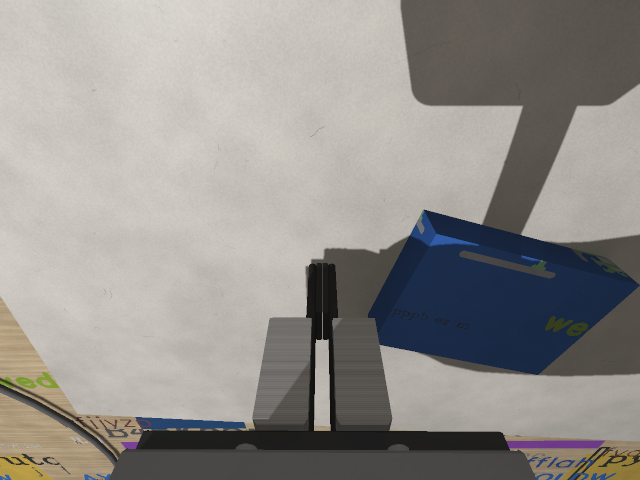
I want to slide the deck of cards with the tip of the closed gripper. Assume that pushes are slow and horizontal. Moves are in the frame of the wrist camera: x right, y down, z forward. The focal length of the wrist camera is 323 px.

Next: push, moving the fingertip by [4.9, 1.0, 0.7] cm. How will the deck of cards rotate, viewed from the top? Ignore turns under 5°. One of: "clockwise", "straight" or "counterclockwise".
straight
